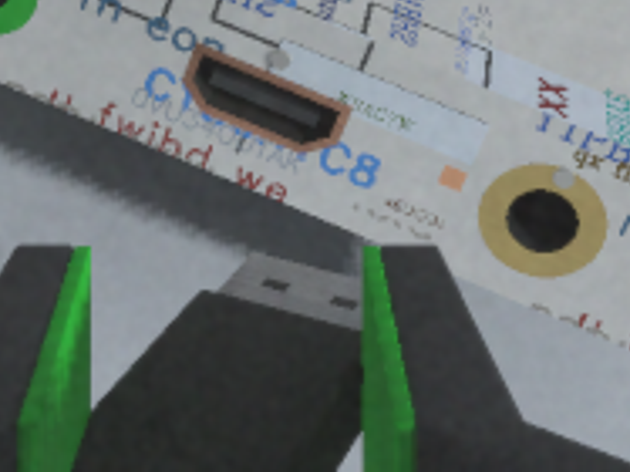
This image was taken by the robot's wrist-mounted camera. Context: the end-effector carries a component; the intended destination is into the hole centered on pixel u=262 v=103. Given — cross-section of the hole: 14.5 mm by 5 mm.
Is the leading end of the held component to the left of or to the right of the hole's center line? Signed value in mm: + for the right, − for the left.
10

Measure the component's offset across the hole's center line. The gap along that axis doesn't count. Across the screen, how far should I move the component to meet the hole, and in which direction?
10 mm to the left

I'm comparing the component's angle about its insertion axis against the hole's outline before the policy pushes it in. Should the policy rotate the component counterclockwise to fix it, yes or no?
No.

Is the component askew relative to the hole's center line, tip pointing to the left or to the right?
Right

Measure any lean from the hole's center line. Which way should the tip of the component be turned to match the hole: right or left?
Left

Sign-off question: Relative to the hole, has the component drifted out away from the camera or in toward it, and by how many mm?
Out away from the camera, 3 mm
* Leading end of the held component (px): (327, 293)

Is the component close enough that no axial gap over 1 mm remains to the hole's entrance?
No
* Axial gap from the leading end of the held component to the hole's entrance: 21 mm
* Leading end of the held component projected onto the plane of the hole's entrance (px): (356, 164)
